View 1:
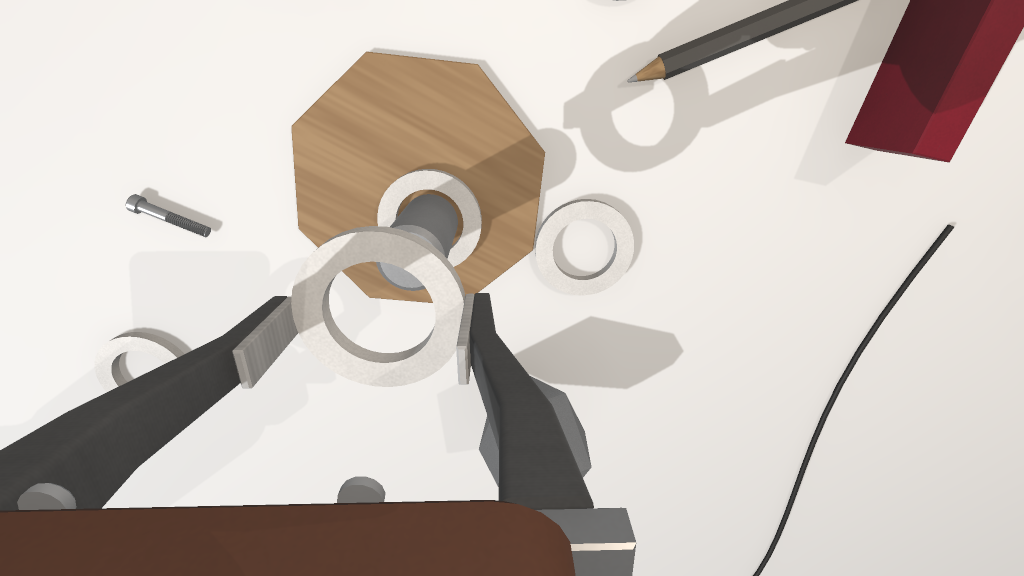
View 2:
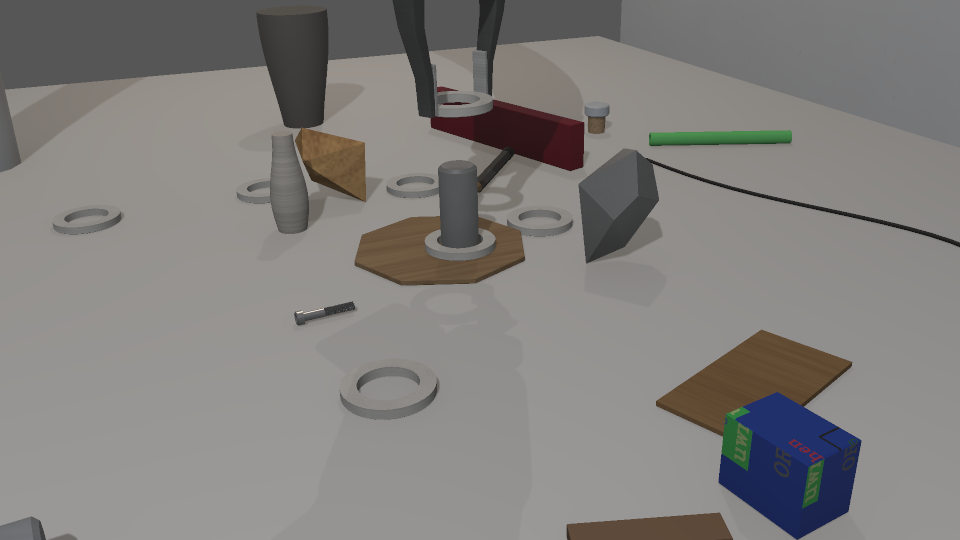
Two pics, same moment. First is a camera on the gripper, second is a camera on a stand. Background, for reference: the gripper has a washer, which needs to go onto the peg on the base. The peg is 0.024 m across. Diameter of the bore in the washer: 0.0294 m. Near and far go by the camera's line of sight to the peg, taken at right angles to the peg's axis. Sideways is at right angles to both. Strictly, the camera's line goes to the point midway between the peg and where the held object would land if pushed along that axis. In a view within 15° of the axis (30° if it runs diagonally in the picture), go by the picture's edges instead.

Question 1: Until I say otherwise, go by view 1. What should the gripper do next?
It's lined up and straight, so guide it straight on.
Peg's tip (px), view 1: (409,260)
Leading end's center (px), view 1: (383,306)
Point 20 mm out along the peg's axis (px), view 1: (397,282)
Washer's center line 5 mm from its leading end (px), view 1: (379,314)
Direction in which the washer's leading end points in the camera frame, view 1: [-0.02, -0.39, 0.92]
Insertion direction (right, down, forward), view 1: [-0.02, -0.38, 0.92]
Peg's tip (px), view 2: (457,164)
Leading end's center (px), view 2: (455,108)
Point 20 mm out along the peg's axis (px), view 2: (456,133)
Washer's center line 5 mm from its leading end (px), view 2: (455,99)
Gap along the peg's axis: 36 mm
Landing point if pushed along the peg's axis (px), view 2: (457,165)
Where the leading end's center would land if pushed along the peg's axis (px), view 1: (407,262)
